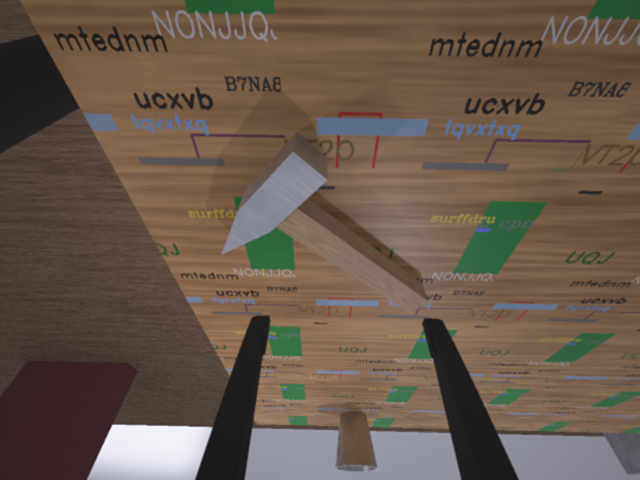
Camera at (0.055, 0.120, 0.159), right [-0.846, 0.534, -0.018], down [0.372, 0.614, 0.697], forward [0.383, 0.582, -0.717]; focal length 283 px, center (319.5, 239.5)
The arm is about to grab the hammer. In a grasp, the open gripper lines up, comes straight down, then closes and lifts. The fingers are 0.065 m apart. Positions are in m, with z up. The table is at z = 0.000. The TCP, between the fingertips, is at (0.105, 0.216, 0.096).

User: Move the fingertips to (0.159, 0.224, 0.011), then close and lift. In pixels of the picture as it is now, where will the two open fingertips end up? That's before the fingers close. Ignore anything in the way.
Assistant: (235, 239) and (324, 240)

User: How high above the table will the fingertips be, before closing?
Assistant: 0.011 m

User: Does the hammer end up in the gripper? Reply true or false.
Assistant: false
